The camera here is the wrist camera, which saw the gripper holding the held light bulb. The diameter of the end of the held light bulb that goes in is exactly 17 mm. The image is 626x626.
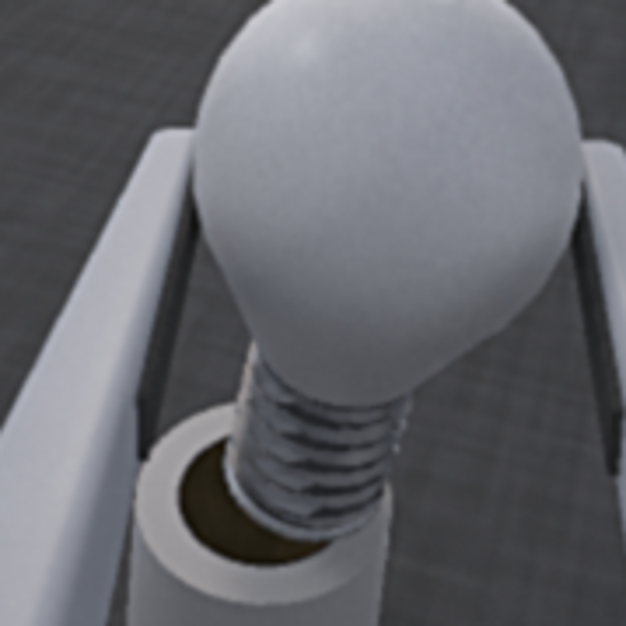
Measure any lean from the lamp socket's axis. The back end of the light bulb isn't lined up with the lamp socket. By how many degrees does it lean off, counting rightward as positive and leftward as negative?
+7°
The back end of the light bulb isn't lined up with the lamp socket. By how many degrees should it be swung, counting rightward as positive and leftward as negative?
-7°
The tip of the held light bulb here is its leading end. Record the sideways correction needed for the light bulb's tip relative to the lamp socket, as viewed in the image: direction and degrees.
Right, 7°
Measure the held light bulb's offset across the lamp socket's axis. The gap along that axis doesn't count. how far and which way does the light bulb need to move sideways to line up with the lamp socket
3.7 mm left
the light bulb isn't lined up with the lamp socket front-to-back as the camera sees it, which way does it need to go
forward, toward the camera
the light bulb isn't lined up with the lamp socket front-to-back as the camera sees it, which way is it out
back, away from the camera
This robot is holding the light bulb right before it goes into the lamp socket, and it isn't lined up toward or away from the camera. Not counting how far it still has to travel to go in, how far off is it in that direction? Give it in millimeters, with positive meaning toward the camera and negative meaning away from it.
-1.5 mm
